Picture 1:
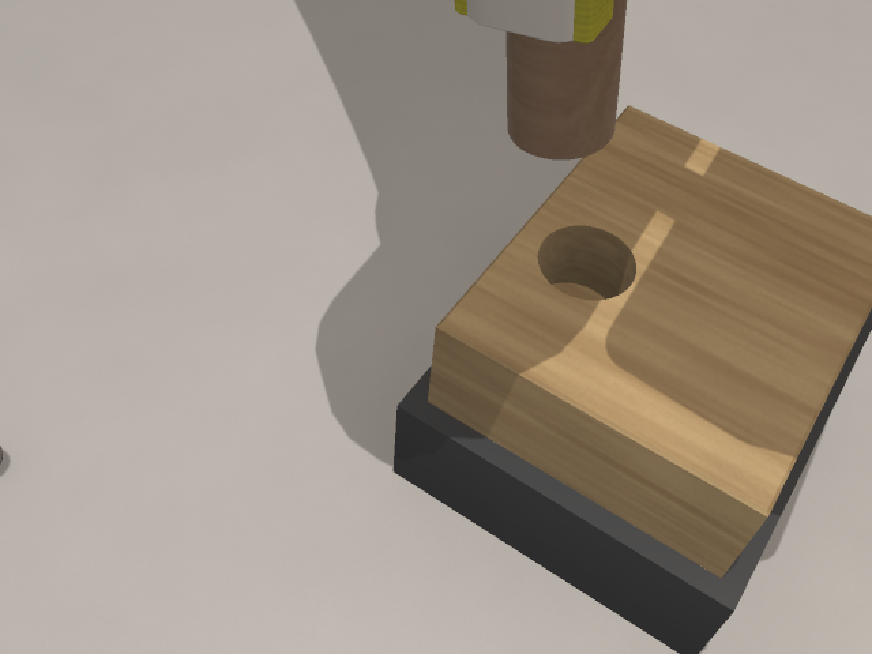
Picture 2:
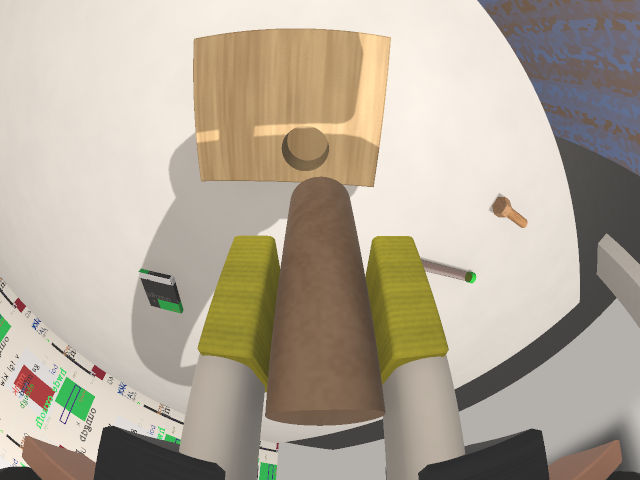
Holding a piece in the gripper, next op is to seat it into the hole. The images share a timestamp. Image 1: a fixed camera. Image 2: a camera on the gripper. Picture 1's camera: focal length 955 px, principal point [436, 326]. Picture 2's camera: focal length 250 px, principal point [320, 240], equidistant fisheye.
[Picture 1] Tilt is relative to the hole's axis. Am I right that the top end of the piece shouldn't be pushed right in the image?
No
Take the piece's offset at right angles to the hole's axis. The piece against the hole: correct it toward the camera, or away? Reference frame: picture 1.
away
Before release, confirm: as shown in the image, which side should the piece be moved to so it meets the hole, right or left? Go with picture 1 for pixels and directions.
Right
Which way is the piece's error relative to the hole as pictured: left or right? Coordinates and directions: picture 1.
Left
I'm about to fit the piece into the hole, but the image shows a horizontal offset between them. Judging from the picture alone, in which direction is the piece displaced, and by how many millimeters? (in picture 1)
Left, 11.1 mm.
